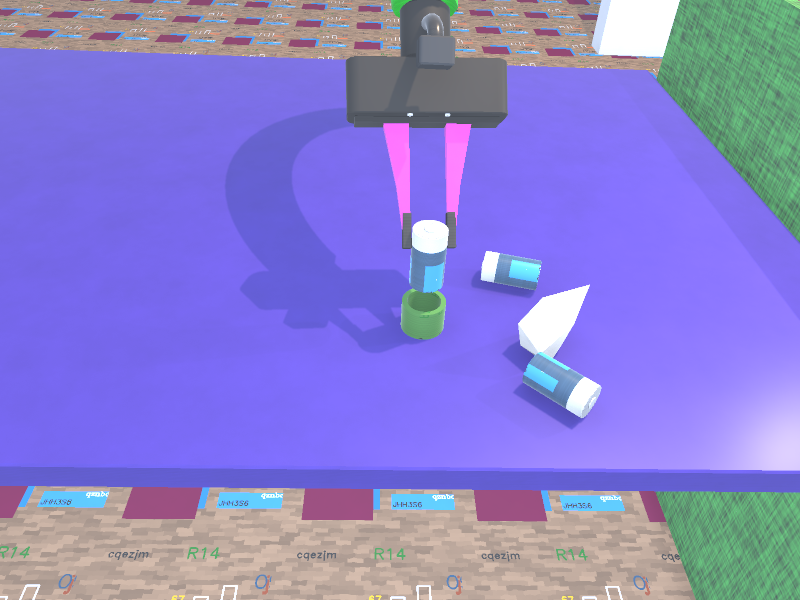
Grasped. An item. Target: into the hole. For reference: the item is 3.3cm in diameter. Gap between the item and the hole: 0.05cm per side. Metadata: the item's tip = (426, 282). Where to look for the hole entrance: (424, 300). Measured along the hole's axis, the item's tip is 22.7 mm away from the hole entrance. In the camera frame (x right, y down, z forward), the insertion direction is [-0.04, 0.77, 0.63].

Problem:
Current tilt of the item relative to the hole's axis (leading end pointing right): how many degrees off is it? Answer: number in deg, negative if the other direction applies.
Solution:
0
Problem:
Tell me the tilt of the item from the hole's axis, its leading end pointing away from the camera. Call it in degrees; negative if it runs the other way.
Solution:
0
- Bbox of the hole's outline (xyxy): [407, 290, 441, 311]
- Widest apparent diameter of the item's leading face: 34 px
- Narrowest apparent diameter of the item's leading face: 21 px
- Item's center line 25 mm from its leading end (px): (427, 261)
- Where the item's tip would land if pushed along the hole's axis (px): (424, 300)
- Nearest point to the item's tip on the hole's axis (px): (425, 282)
